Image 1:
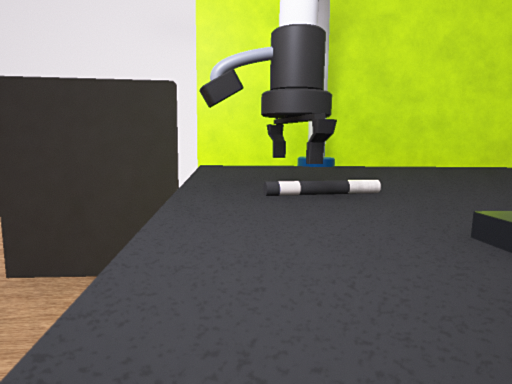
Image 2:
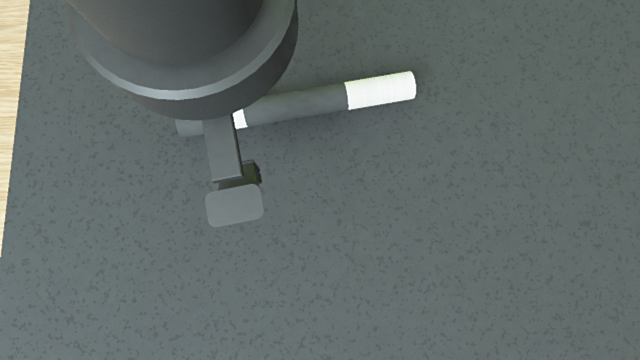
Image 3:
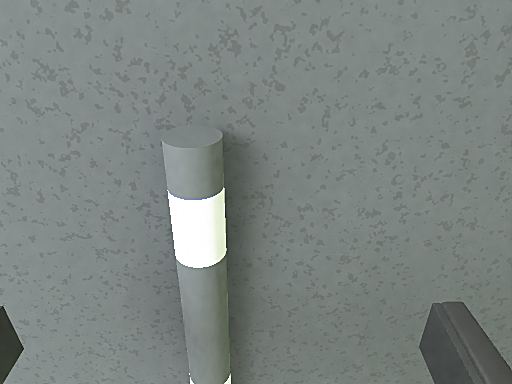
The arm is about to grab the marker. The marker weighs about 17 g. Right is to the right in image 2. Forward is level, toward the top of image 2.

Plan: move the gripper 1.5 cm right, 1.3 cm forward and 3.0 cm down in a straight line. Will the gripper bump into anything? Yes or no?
No
